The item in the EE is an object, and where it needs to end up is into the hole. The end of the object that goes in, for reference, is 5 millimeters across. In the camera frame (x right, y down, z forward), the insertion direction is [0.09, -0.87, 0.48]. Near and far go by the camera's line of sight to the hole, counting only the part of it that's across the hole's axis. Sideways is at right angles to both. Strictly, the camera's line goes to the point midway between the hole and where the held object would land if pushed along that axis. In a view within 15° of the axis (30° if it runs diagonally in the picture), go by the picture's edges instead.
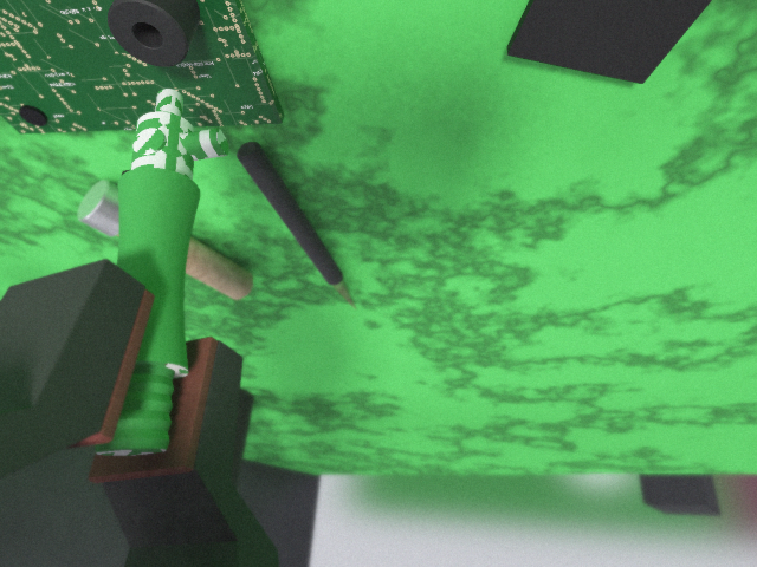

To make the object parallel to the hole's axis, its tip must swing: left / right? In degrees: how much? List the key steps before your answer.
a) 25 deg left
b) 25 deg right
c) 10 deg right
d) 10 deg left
Tip at [170, 97]
50 mm back along its center line: [144, 334]
If it were straight, that would be at [81, 326]
The difference has a component of 61.4 px right
At about 6.93 px/mm, that's 61.4 / 6.93 = 8.9 mm
Its back end leans asin(8.9 / 50) = 10° that way, so its tip points left
So: c

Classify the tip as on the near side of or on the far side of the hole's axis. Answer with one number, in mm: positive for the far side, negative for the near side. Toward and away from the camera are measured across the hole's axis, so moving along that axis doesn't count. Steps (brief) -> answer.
Tip at [170, 97], hole at [147, 36]
Gap along the axis ≈ 3.2 mm
Pushed straight in, it lands at [174, 86]
Its miss has a component of 31.6 px to the far side
Scale that way ≈ 3.64 px/mm
Offset = 31.6 / 3.64 = 8.7 mm
So: 8.7

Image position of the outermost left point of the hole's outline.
[133, 28]

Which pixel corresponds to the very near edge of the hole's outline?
[151, 26]

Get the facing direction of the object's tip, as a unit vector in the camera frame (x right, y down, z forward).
[-0.08, -0.91, 0.41]
